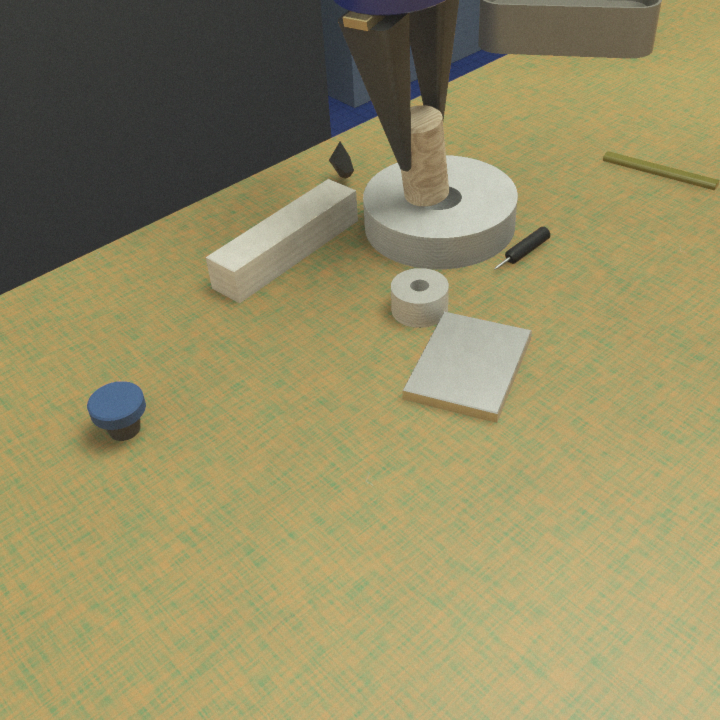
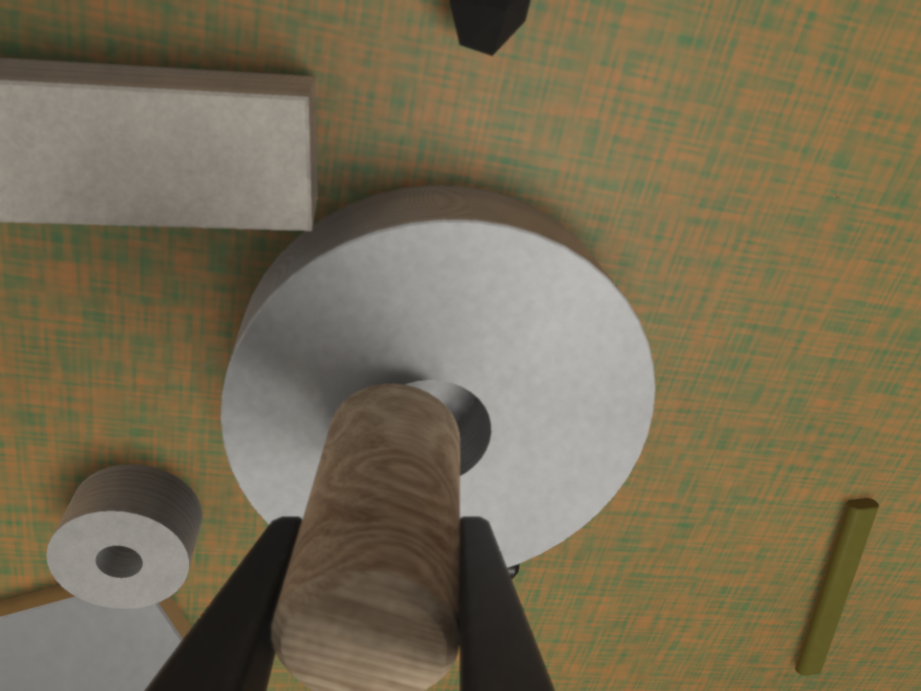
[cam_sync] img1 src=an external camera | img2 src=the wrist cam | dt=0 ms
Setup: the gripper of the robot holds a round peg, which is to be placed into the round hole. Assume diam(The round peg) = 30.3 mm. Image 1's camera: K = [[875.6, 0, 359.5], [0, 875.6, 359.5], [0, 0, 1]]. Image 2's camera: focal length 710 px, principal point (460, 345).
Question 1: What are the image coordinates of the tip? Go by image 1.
(426, 194)

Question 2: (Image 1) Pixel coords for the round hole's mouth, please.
(438, 197)

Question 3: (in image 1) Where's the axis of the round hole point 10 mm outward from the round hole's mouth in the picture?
(438, 184)

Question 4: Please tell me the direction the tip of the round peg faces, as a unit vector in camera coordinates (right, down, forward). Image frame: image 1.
[0.15, 0.67, 0.72]

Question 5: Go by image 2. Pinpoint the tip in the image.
(395, 435)

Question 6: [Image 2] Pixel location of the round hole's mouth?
(427, 435)

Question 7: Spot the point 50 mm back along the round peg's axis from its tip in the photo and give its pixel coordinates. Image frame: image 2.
(371, 602)

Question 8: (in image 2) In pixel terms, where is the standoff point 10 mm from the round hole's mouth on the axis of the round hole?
(431, 460)

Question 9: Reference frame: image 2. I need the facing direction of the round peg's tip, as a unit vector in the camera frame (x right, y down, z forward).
[0.00, -0.46, 0.89]

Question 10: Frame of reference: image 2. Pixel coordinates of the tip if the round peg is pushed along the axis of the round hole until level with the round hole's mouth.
(394, 423)

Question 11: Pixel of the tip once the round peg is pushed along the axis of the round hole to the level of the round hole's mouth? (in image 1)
(426, 200)

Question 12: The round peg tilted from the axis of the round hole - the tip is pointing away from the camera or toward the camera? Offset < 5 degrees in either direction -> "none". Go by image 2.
none

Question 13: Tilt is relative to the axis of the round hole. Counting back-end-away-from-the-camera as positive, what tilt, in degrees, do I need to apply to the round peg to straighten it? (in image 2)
2 degrees

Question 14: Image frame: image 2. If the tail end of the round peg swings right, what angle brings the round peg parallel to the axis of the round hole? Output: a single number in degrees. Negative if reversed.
+7

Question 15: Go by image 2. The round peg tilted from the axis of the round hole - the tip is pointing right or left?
Right

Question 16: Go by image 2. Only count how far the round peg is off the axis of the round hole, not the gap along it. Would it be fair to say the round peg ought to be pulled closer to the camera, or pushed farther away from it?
pushed

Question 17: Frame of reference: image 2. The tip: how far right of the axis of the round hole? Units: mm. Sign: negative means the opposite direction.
-7.6

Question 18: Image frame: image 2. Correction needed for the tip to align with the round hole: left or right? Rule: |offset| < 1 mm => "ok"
Right

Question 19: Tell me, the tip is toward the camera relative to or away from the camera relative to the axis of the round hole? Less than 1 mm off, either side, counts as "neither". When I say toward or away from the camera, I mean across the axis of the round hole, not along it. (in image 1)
Toward

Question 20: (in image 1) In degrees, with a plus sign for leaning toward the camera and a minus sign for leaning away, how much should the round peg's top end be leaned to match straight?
-5°

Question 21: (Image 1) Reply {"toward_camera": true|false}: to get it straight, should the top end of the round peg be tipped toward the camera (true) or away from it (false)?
{"toward_camera": false}
